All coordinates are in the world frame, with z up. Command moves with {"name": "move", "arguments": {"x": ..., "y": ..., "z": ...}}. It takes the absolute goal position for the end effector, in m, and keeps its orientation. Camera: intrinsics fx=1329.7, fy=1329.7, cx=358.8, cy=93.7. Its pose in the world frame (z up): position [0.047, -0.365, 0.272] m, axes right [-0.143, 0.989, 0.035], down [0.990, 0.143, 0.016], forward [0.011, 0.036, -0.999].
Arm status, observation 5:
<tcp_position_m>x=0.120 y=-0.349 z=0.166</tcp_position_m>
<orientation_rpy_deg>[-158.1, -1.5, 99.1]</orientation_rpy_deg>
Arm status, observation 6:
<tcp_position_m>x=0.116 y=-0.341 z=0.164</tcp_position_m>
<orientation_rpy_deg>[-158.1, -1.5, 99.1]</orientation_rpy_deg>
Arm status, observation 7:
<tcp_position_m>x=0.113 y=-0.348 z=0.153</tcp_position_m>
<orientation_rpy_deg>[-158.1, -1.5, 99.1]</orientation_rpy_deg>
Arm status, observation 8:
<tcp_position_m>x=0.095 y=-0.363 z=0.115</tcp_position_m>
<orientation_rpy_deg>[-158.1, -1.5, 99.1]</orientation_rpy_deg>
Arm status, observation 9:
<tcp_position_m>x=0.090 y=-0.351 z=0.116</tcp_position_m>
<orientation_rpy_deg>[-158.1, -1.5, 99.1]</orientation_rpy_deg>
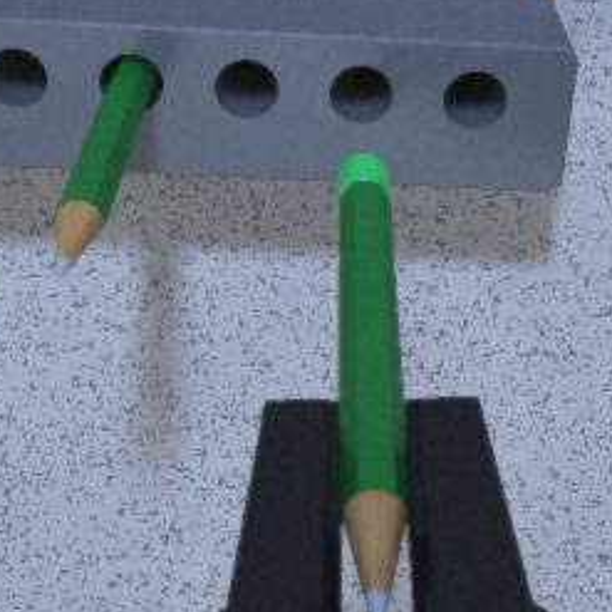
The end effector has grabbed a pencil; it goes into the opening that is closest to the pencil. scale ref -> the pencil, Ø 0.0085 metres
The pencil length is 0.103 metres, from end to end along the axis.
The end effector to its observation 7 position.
{"name": "move", "arguments": {"x": 0.113, "y": -0.348, "z": 0.153}}
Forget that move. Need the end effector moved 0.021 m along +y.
{"name": "move", "arguments": {"x": 0.090, "y": -0.330, "z": 0.116}}
